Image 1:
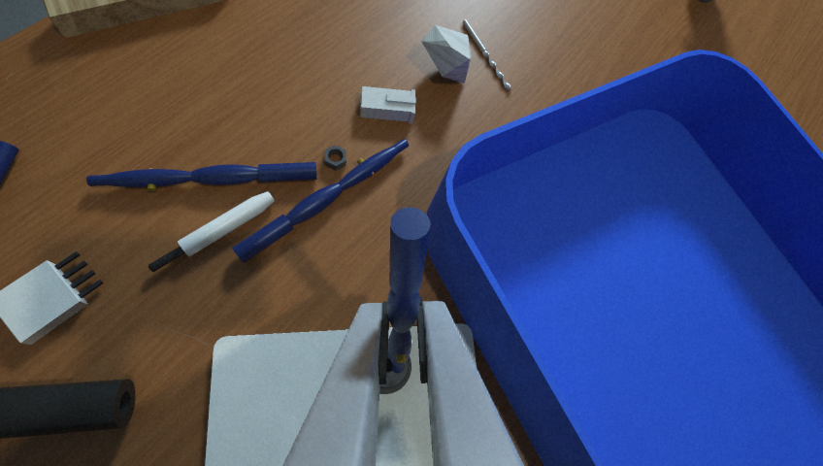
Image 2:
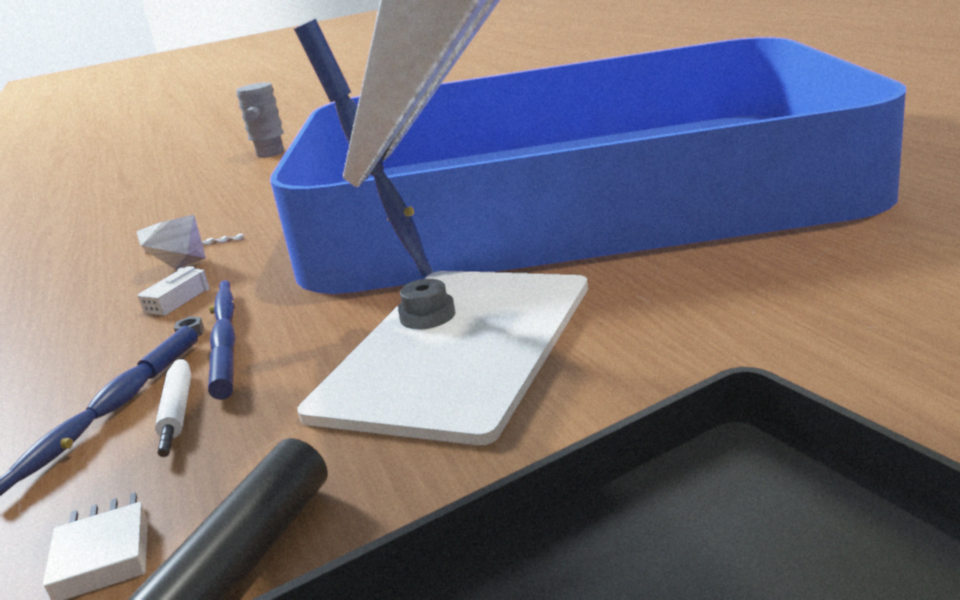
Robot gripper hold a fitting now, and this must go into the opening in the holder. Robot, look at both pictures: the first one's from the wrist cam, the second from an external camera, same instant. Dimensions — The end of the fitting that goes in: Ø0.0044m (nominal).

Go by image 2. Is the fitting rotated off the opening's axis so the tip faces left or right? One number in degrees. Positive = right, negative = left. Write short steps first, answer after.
Tip at (427, 273)
50 mm back along its center line: (364, 145)
If it were straight, that would be at (402, 134)
The difference has a component of 39.0 px left
At about 3.05 px/mm, that's 39.0 / 3.05 = 12.8 mm
Its rear end leans asin(12.8 / 50) = 15° that way, so its tip points right
=> +15

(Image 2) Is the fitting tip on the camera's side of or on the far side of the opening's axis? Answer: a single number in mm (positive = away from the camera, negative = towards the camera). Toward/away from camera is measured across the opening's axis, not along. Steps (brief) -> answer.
Tip at (427, 273), opening at (422, 287)
Gap along the axis ≈ 4.0 mm
Pushed straight in, it lands at (429, 283)
Its miss has a component of 2.6 px away from the camera
Scale that way ≈ 1.13 px/mm
Offset = 2.6 / 1.13 = 2.3 mm
=> +2.3

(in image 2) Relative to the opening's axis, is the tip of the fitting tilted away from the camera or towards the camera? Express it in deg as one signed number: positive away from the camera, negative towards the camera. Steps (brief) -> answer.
If it were straight, the fitting would be seen about 67° from end-on
It's seen about 71° from end-on
Its rear end leans 71 - 67 = 4° away from the camera, so its tip points towards the camera
=> -4
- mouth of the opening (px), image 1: (387, 365)
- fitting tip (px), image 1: (397, 367)
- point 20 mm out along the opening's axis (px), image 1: (394, 361)
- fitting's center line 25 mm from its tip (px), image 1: (400, 343)
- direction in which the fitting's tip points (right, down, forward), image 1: [-0.05, 0.56, 0.83]
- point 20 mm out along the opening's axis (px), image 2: (412, 235)
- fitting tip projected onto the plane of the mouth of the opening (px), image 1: (396, 368)

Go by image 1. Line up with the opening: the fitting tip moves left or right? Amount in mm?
3.4 mm left
